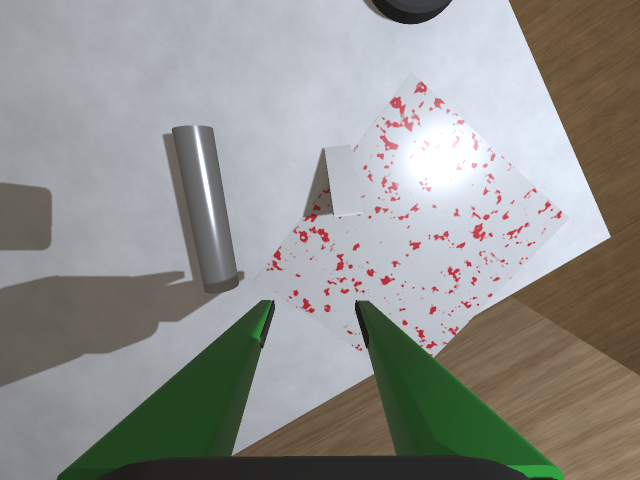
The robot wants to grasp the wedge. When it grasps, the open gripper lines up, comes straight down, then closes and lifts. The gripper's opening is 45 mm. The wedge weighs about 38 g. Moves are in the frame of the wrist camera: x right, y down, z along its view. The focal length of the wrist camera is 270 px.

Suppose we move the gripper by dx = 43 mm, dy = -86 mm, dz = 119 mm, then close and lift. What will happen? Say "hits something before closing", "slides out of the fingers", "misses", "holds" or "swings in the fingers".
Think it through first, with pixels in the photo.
Open fingertips: [337, 190] and [382, 190]
Their height above the table: 10 mm
Way in: a finger hits the wedge at [338, 194].
Answer: hits something before closing
